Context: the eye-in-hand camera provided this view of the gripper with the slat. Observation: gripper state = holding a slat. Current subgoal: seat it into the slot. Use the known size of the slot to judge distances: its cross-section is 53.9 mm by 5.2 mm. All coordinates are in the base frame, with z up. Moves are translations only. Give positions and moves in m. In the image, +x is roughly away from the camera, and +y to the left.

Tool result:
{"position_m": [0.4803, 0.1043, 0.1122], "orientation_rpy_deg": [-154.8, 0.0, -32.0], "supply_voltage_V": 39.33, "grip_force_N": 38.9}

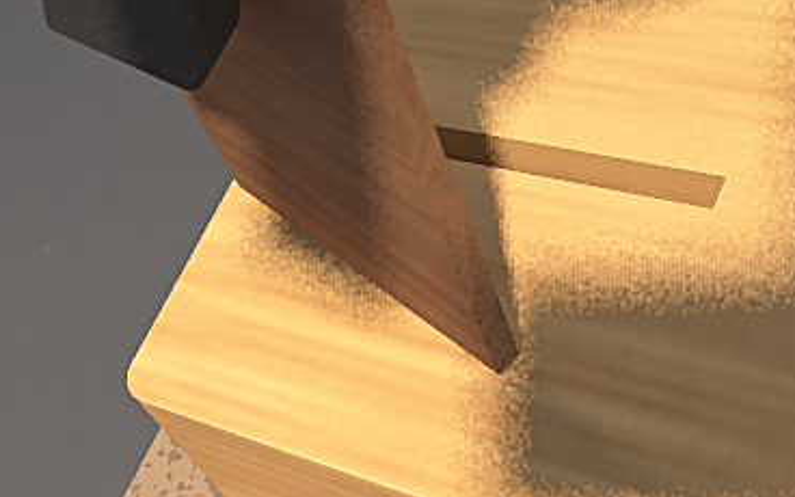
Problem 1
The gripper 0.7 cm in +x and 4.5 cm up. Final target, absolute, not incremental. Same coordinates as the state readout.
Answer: [0.4873, 0.1043, 0.1572]
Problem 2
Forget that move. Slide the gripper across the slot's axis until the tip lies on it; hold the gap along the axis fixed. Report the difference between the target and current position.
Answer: [0.0128, -0.0231, 0.0000]
